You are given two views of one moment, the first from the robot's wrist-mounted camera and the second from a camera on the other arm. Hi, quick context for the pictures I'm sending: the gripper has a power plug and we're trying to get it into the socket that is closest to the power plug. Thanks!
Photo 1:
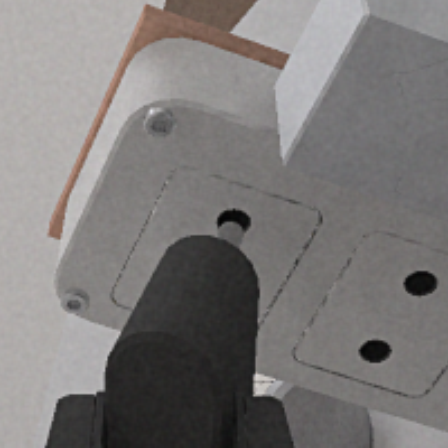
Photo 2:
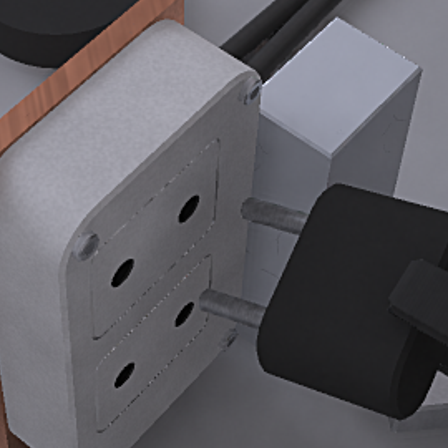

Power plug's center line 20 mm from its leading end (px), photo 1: (201, 351)
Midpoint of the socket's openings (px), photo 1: (213, 258)

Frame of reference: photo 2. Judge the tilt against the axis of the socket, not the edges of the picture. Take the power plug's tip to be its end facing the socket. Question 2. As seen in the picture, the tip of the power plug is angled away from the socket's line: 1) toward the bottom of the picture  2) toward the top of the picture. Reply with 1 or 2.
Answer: 1

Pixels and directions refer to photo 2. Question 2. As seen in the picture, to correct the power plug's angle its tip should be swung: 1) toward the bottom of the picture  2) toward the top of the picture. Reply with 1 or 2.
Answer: 2
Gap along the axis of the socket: 11.3 mm

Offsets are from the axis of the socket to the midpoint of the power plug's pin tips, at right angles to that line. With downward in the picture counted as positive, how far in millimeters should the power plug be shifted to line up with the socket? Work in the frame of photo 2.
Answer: +5.4 mm

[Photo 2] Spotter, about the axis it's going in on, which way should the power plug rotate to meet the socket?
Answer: Clockwise

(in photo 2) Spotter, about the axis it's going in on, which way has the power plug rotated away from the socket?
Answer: Counterclockwise
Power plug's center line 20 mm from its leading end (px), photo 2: (318, 281)

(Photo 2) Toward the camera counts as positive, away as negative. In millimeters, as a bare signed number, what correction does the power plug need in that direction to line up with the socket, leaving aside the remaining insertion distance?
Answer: 3.2

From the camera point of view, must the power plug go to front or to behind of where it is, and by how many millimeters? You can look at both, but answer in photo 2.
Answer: To front, 3.2 mm
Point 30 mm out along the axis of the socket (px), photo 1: (215, 397)
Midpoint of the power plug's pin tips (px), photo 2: (224, 252)
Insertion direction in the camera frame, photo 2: [-0.76, -0.52, 0.38]
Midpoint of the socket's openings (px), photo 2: (156, 240)
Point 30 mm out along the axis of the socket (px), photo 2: (285, 330)
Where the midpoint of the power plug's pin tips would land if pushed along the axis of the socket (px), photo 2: (177, 220)

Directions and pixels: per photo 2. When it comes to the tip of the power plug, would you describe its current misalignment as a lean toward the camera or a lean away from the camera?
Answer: Away

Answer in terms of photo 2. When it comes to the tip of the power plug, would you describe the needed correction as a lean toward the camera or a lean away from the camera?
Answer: Toward
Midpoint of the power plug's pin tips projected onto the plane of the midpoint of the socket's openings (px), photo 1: (228, 235)
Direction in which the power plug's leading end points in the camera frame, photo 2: [-0.80, -0.24, 0.55]
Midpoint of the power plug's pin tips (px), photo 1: (229, 282)

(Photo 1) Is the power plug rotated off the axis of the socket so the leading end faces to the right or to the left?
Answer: Right

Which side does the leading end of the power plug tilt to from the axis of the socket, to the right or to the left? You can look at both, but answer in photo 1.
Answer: Right
